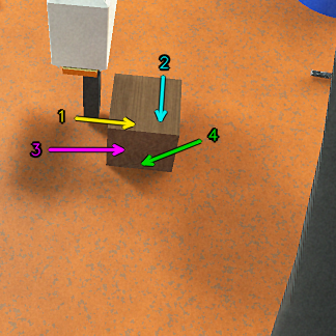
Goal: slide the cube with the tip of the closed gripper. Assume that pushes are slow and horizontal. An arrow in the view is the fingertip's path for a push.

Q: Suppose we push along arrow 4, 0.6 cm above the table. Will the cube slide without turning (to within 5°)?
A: No.

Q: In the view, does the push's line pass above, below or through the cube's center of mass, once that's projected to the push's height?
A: Below it

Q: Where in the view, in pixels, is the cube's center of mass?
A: [143, 123]

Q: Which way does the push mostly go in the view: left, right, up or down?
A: left

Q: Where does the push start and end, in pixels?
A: From [199, 141] to [143, 163]
